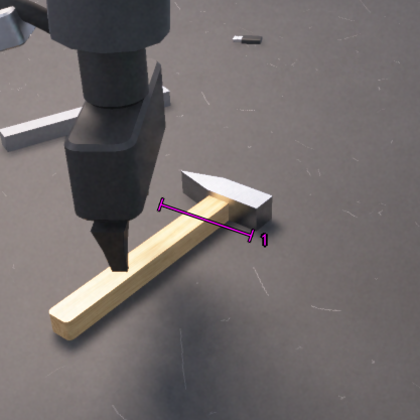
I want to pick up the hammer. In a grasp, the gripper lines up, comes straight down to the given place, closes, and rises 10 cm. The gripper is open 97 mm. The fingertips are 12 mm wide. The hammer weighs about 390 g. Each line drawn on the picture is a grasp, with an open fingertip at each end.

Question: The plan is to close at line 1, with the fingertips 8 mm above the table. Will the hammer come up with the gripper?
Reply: Yes
